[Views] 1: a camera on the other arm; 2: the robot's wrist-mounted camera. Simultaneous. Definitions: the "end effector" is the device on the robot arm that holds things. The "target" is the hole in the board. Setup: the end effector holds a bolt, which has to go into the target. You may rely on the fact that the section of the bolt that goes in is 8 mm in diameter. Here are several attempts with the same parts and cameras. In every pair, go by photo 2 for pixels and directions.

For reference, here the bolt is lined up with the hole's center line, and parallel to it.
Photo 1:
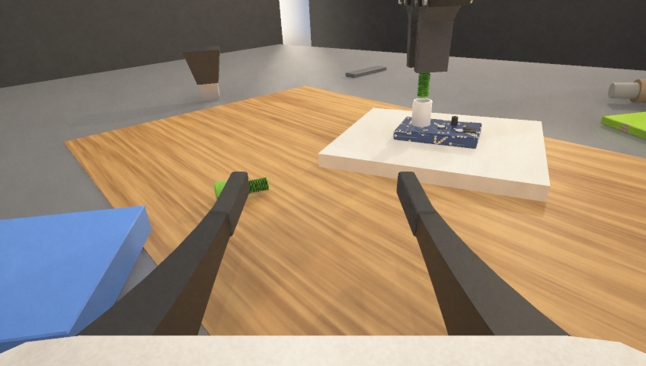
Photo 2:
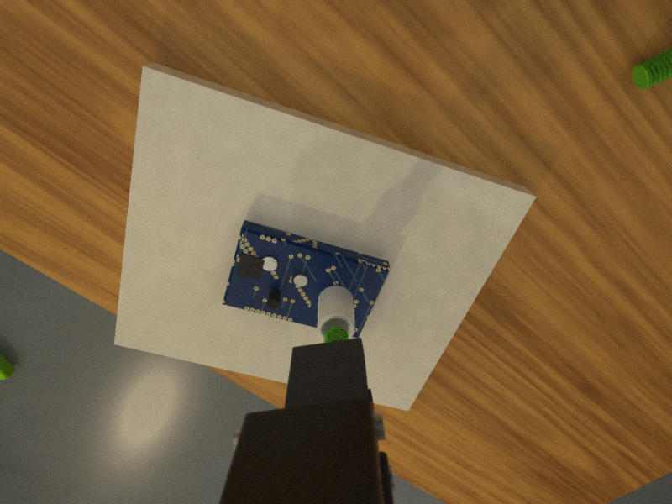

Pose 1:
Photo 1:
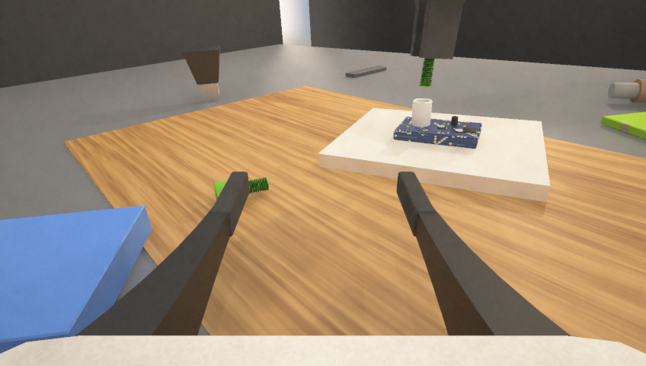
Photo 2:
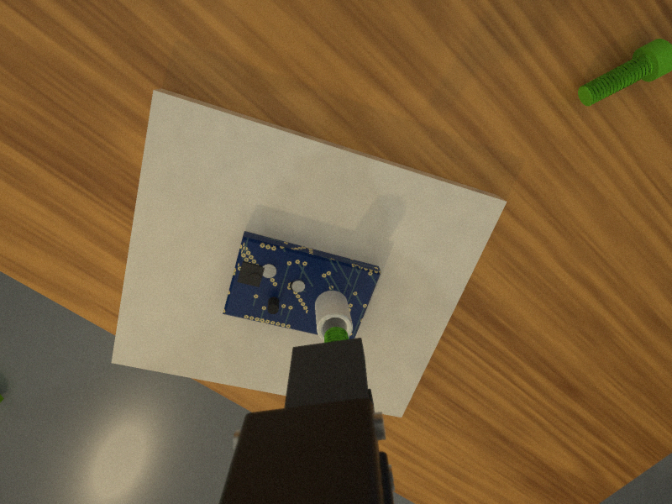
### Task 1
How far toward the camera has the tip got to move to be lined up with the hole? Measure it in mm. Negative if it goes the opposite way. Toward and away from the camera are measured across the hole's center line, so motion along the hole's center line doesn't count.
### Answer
-4.6
